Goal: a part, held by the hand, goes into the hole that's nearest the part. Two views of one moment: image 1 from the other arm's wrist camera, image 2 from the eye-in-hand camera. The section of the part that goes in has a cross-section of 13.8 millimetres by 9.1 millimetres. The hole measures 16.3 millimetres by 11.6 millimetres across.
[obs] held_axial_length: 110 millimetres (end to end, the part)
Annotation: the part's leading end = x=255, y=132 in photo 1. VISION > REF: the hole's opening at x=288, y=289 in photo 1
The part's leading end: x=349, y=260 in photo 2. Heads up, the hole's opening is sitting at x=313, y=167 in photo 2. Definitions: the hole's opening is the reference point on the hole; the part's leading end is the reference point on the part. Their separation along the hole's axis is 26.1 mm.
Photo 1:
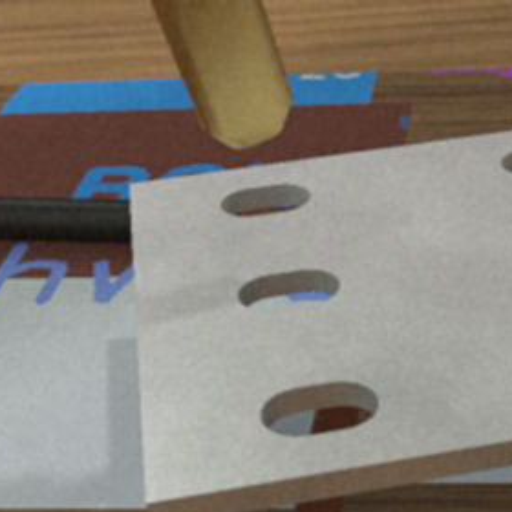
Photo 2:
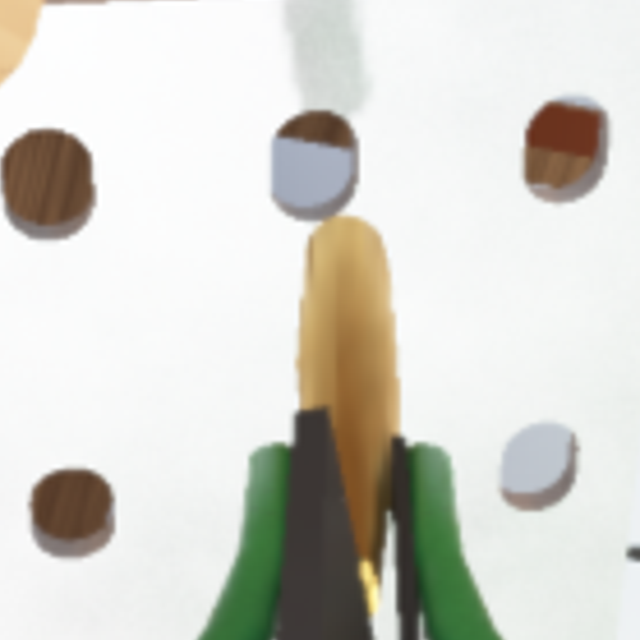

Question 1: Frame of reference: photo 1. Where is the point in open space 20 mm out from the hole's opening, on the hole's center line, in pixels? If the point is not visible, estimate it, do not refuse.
x=272, y=170
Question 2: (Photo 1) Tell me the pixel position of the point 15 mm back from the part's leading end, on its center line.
x=221, y=40
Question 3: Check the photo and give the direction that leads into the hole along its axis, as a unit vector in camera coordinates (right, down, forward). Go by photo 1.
[0.06, 0.78, 0.62]
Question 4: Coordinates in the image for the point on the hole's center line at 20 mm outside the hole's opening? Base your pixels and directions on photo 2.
x=340, y=246
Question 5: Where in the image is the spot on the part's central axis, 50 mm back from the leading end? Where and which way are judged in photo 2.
x=348, y=463
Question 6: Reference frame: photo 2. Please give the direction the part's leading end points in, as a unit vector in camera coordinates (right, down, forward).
[0.00, -0.28, 0.96]
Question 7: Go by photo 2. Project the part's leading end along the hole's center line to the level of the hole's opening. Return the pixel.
x=312, y=155
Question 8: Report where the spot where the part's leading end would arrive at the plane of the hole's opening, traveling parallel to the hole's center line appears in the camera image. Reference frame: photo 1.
x=277, y=291
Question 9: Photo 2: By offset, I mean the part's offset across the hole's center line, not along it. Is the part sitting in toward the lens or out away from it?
in
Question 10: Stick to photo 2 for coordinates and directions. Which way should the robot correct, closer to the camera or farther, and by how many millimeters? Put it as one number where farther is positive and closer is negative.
+2 mm
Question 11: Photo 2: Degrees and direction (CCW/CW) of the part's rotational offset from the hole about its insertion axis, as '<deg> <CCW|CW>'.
10 CCW
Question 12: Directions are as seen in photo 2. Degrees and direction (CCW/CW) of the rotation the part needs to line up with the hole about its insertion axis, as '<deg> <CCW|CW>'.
10 CW
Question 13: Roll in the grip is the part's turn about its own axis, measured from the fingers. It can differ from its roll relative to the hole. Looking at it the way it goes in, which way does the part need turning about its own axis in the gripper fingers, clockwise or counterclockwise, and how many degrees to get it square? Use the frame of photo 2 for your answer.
10° clockwise
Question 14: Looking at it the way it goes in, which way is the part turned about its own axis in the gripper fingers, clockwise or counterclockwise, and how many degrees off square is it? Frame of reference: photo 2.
10° counterclockwise
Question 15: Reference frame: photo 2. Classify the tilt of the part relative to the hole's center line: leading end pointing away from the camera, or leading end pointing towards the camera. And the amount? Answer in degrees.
away, 14°
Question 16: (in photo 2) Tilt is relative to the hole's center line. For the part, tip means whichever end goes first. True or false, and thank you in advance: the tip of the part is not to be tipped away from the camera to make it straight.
True
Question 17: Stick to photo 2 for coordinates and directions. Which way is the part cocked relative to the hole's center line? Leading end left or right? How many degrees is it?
right, 6°
